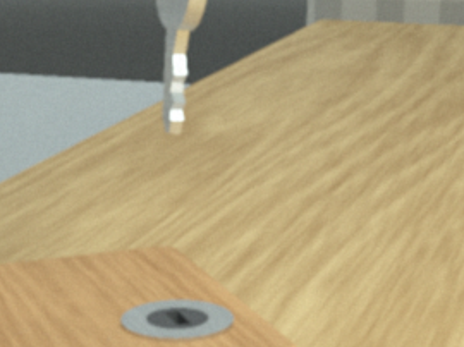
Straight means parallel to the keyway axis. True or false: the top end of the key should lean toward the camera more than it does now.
True
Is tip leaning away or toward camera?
toward
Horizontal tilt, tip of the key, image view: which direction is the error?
Left
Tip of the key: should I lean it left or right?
Right.
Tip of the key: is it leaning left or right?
Left.
